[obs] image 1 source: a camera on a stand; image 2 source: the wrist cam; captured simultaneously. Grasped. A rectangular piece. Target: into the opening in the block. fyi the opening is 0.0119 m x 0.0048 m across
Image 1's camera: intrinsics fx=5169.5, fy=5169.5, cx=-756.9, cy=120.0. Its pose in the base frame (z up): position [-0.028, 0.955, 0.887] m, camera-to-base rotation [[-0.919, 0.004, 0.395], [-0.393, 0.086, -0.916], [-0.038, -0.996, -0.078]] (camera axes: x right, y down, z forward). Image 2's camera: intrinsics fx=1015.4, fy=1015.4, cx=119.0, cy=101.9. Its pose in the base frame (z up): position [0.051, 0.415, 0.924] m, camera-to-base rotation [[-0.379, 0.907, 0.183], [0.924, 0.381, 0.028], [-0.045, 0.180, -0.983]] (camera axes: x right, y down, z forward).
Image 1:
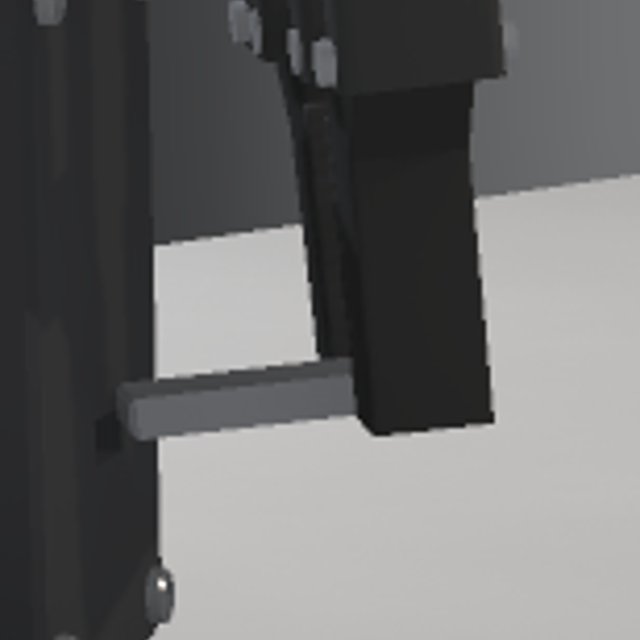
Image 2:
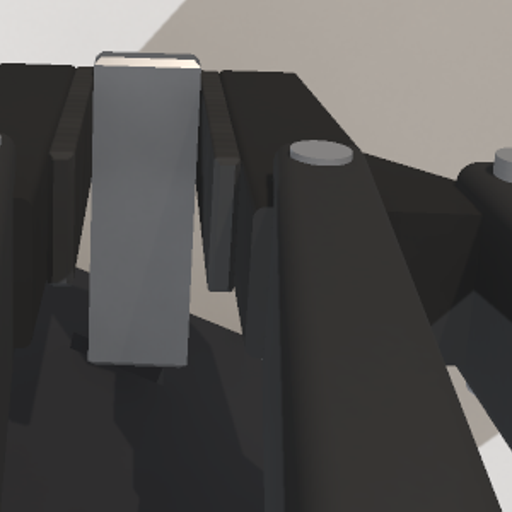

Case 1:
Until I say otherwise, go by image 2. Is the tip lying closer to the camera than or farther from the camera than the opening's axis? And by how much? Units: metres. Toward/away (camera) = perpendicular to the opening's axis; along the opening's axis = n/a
closer, 0.0025 m
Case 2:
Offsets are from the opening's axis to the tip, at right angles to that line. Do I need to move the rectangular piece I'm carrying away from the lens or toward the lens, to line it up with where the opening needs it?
I need to move it away from the lens.
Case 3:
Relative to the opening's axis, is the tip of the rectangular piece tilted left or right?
right
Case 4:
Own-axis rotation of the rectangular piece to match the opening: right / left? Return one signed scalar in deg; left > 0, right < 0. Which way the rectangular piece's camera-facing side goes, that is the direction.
+2
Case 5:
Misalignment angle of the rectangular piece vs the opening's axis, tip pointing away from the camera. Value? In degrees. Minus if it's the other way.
+8
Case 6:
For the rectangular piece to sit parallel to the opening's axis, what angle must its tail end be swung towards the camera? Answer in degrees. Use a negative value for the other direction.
-8
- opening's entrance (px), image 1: (108, 436)
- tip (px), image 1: (123, 412)
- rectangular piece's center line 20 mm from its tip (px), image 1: (316, 390)
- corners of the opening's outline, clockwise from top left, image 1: (94, 421), (121, 405), (123, 450), (95, 467)
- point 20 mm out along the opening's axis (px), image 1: (301, 440)
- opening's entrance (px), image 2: (117, 358)
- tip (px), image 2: (137, 359)
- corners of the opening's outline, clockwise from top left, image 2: (73, 331), (162, 368), (162, 385), (70, 348)
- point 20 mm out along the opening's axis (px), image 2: (181, 211)
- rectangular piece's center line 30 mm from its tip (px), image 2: (145, 115)
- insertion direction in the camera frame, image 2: [-0.38, 0.91, 0.18]
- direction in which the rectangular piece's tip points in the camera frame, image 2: [-0.03, 0.96, 0.26]
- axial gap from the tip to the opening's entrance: 0.0020 m
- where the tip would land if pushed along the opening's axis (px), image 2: (131, 374)
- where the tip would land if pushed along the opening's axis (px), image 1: (103, 412)
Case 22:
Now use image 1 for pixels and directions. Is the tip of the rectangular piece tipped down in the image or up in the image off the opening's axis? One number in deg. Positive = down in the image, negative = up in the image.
+8
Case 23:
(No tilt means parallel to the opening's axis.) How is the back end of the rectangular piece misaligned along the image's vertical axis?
Tilted up
